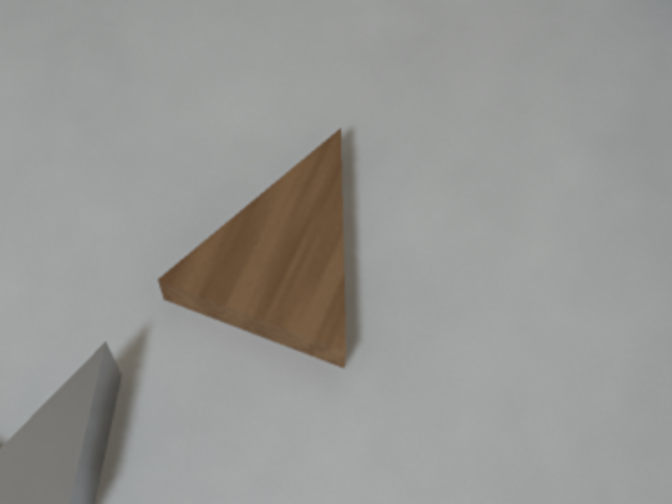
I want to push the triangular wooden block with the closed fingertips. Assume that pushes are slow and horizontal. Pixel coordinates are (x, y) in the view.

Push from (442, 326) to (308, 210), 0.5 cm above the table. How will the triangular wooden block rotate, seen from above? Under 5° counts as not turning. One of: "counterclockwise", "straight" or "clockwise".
counterclockwise
